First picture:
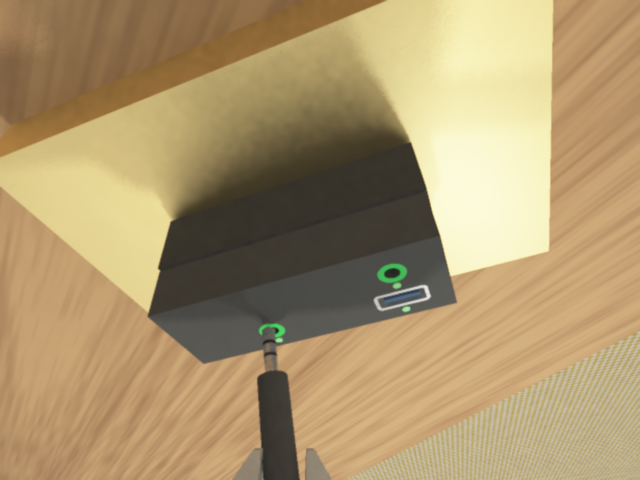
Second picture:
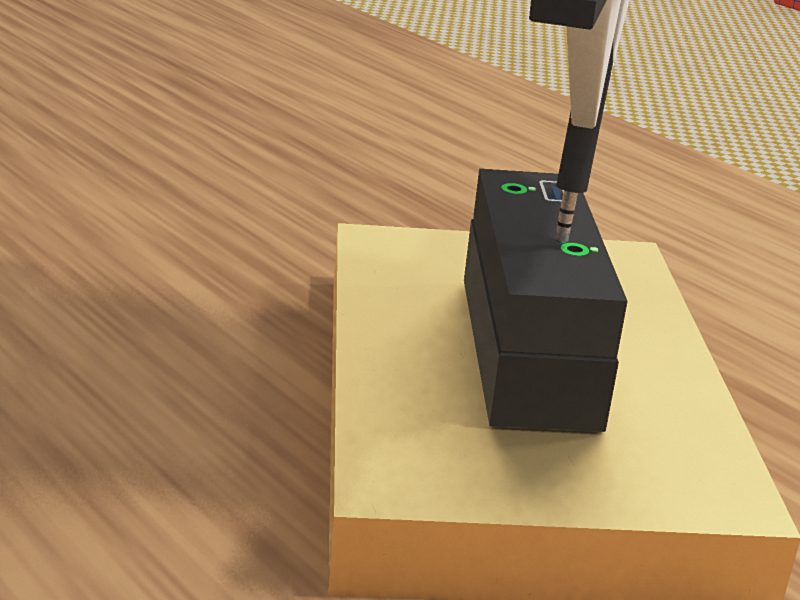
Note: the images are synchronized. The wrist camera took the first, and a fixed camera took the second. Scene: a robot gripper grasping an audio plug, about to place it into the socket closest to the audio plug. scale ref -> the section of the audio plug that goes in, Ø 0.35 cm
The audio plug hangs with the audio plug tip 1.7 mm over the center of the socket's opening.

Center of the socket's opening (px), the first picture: (272, 330)
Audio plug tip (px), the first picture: (268, 328)
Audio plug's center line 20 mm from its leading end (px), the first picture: (274, 401)
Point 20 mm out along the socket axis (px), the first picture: (269, 400)
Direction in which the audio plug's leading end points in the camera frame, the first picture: [-0.16, -0.73, 0.67]
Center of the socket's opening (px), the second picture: (574, 249)
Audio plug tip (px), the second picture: (560, 241)
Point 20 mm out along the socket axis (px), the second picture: (586, 175)
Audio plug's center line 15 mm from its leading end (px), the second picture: (572, 184)
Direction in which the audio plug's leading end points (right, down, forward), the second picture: [-0.14, 0.92, 0.37]
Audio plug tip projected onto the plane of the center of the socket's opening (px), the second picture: (559, 247)
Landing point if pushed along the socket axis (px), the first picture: (268, 323)
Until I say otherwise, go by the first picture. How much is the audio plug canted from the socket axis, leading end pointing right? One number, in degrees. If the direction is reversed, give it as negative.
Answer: -6
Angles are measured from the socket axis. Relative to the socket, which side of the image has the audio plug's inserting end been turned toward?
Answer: Left
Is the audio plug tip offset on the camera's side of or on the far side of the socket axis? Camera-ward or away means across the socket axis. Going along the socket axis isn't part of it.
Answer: Camera's side
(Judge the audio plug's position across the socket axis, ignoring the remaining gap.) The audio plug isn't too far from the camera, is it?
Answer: No, it isn't.
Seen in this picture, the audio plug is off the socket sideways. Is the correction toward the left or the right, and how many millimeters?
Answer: Toward the right, 1.1 mm
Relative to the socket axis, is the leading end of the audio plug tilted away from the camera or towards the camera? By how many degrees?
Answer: 1° towards
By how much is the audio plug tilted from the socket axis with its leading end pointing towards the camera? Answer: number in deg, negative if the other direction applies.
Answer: 1
